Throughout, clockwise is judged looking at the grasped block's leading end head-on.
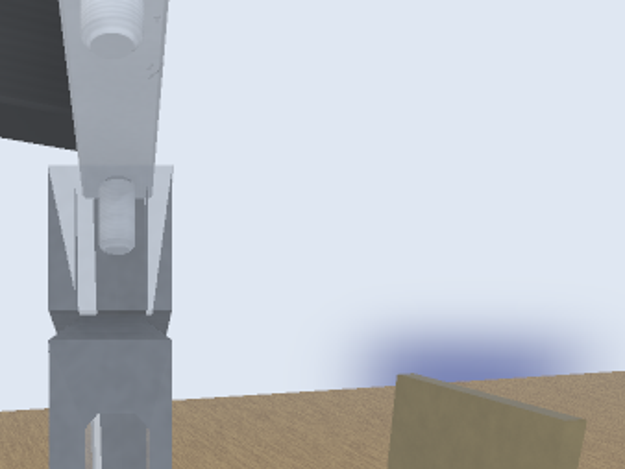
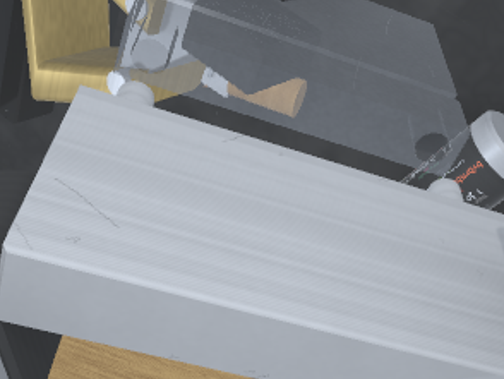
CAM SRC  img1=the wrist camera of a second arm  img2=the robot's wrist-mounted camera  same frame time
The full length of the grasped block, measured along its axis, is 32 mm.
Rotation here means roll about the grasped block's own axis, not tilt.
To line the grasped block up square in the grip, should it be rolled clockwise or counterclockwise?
clockwise
